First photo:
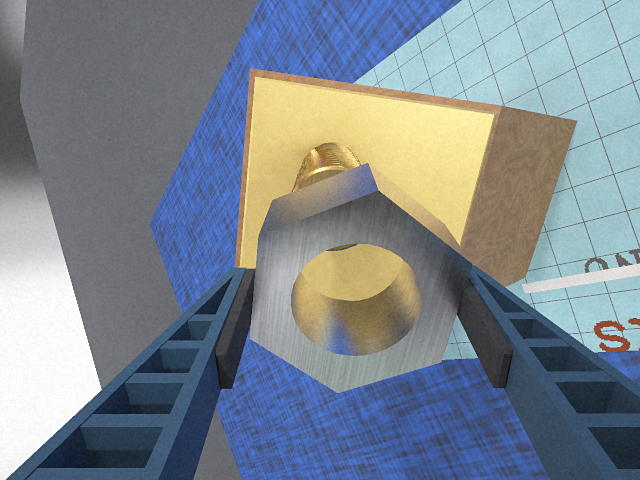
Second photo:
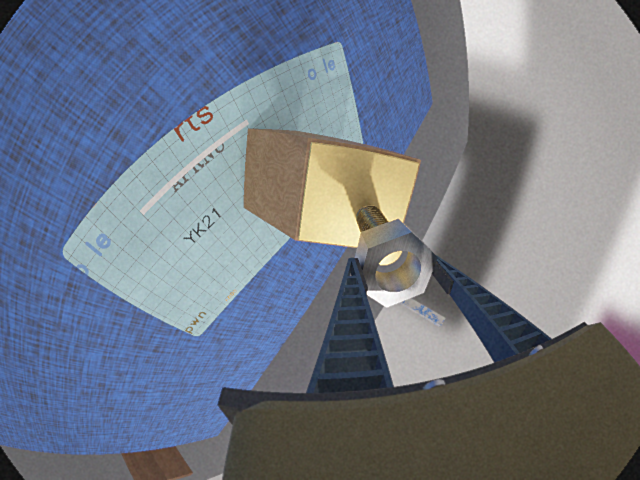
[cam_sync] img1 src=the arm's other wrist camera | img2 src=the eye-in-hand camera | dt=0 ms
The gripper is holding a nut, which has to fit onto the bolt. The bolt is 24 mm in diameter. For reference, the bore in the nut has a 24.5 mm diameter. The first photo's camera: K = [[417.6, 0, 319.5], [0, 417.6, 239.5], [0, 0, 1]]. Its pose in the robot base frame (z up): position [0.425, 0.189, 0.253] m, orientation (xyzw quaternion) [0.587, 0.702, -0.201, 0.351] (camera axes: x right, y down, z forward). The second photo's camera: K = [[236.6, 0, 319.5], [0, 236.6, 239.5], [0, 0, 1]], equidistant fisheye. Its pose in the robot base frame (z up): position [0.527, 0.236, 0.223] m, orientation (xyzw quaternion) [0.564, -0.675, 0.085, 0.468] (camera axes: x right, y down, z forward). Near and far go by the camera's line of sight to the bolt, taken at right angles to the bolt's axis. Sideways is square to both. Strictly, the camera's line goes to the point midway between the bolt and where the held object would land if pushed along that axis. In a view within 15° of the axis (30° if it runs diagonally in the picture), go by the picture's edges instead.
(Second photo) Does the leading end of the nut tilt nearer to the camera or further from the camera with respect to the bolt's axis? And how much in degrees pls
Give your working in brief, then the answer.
If it were straight, the nut would be seen about 36° from end-on
It's seen about 32° from end-on
Its rear end leans 36 - 32 = 4° nearer to the camera, so its leading end points further from the camera
Final answer: further, 4 degrees

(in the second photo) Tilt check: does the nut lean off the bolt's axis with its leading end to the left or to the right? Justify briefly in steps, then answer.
Leading end at (388,254)
20 mm back along its center line: (398,272)
If it were straight, that would be at (398,274)
The difference has a component of 1.6 px to the right
At about 1.96 px/mm, that's 1.6 / 1.96 = 0.8 mm
Its rear end leans asin(0.8 / 20) = 2° that way, so its leading end points to the left
Final answer: left

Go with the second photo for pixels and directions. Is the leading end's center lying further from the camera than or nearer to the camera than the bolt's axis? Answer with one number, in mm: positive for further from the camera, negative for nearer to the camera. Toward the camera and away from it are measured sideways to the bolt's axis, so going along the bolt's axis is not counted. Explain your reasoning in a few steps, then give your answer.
The second photo: leading end at (388,254), bolt at (386,250)
The first photo: leading end at (350,255), bolt at (332,210)
Let g be the gap along the axis, d the offset away from the second photo's camera, and s the offset to the right in the second photo
s ≈ 0.0 mm
In the second photo it looks 2.3 mm out along the axis: 0.57 g + 0.82 d = 2.3
In the first photo it looks 10.6 mm out along the axis: 0.26 g - 0.85 d + 0.46 s = 10.6
Solving: g = 15.3 mm, d = -7.8 mm
Final answer: -7.8

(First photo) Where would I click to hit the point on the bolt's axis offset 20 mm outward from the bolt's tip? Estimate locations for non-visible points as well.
(333,235)

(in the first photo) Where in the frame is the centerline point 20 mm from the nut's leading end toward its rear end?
(355,302)

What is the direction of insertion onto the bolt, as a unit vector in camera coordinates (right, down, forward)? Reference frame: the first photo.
[0.02, -0.33, 0.94]

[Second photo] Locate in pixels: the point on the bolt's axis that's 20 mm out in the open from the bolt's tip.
(395,268)

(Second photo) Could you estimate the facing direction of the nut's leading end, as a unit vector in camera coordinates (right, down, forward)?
[-0.02, -0.40, 0.92]

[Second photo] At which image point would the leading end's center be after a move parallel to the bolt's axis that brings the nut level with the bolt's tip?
(381,241)

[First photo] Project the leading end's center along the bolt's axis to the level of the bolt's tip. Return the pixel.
(347,235)

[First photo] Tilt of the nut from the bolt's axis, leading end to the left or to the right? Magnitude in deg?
0 degrees

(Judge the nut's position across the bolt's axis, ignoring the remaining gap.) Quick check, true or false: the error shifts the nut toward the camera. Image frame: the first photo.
False
